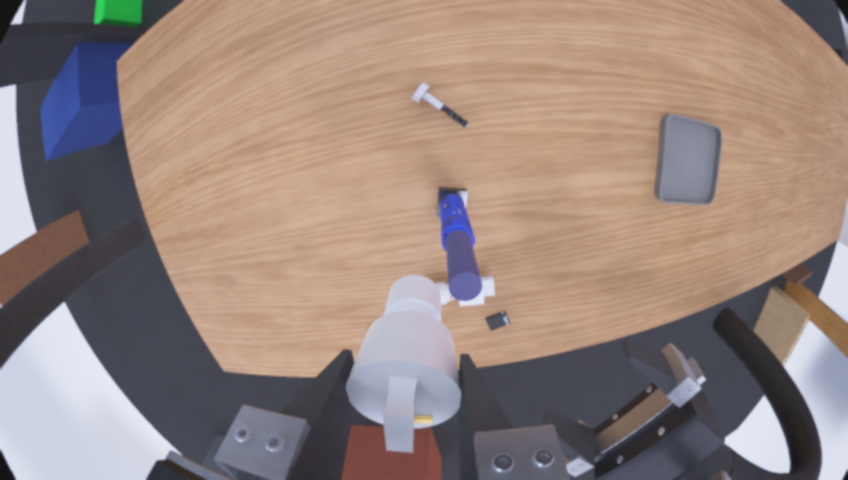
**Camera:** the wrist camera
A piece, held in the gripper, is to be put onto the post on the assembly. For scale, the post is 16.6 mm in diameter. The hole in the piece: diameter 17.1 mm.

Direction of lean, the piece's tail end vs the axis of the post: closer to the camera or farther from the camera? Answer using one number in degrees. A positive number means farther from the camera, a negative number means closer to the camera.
0

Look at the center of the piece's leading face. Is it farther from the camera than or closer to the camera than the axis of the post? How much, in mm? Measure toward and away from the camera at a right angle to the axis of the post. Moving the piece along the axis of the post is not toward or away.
Closer, 1.5 mm

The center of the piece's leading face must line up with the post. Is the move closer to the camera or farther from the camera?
Farther

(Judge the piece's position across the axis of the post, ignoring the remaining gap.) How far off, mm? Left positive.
23.7 mm

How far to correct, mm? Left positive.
-23.7 mm

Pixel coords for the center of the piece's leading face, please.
(415, 297)

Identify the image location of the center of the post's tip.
(465, 287)

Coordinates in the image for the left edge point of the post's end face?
(448, 287)

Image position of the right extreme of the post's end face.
(482, 286)

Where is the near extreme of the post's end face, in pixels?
(465, 272)

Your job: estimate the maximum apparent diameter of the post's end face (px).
34 px

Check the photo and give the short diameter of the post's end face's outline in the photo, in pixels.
29 px

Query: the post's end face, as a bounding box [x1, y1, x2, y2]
[448, 272, 482, 301]

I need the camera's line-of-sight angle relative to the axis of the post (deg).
32°

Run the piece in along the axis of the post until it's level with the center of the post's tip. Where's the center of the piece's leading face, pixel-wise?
(416, 285)
